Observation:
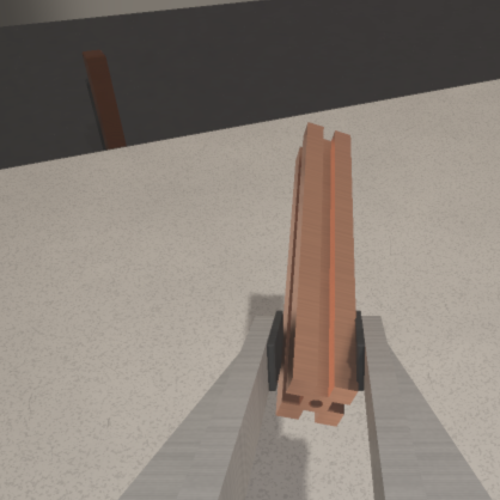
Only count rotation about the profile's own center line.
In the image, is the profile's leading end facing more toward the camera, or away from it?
Away
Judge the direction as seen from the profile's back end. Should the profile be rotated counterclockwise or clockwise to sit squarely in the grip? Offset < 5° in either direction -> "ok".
Counterclockwise
